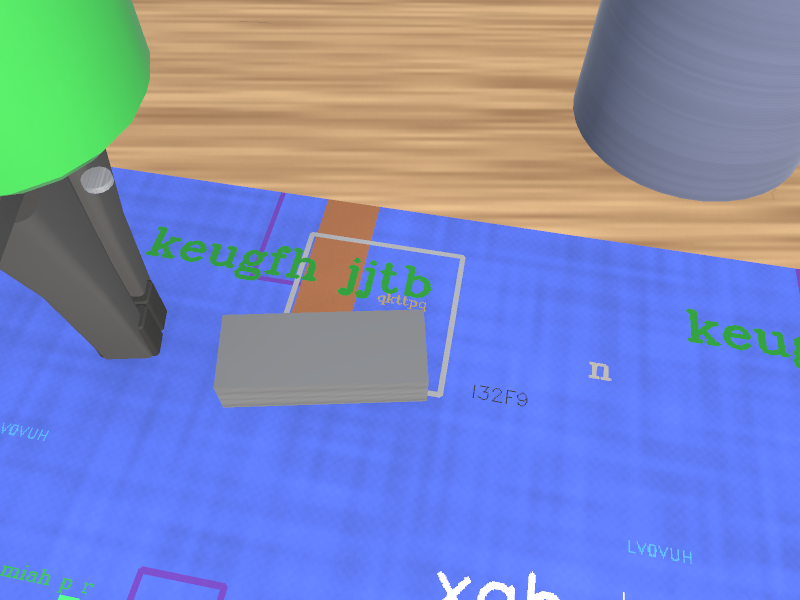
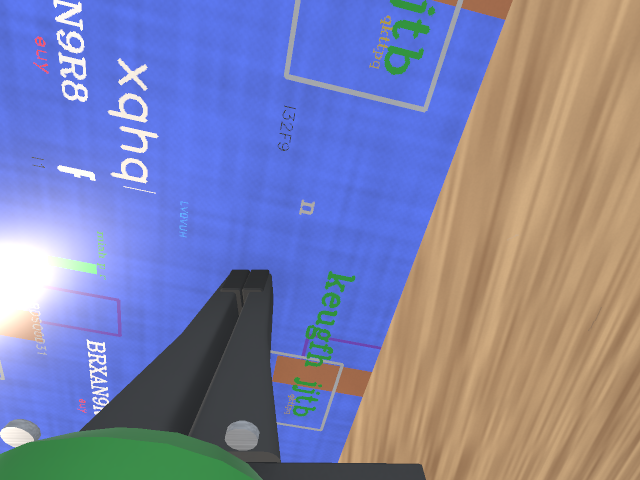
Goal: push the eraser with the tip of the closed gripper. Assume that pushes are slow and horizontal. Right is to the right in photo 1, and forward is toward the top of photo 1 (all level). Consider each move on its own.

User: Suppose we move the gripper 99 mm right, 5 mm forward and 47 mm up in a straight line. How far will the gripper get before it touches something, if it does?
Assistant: All the way

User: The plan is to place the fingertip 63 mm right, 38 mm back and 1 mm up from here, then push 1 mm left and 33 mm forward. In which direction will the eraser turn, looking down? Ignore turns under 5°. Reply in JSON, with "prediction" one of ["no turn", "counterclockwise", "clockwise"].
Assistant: {"prediction": "counterclockwise"}

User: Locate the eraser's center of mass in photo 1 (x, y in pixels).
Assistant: [324, 357]

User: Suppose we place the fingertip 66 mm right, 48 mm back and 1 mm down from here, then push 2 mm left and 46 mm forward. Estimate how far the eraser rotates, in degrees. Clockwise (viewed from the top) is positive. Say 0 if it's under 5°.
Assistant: -44

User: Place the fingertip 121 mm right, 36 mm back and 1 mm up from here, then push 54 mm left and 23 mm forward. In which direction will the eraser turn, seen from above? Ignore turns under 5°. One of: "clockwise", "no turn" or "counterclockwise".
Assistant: no turn

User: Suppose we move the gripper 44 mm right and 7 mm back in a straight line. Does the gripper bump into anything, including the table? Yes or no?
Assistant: Yes

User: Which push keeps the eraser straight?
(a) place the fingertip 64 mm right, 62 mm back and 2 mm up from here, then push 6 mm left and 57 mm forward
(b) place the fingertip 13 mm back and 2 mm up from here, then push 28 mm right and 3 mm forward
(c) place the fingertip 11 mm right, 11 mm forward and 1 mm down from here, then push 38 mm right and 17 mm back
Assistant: (b)

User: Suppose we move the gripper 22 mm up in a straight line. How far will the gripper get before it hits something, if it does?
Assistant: All the way

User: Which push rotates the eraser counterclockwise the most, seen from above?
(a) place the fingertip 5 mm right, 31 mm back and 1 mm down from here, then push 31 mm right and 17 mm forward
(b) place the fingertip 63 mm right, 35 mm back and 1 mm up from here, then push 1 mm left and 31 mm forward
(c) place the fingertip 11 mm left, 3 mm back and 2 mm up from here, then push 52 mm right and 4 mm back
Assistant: (b)

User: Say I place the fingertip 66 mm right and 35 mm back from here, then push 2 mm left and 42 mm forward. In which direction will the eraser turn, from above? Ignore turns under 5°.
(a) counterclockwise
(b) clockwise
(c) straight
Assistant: a
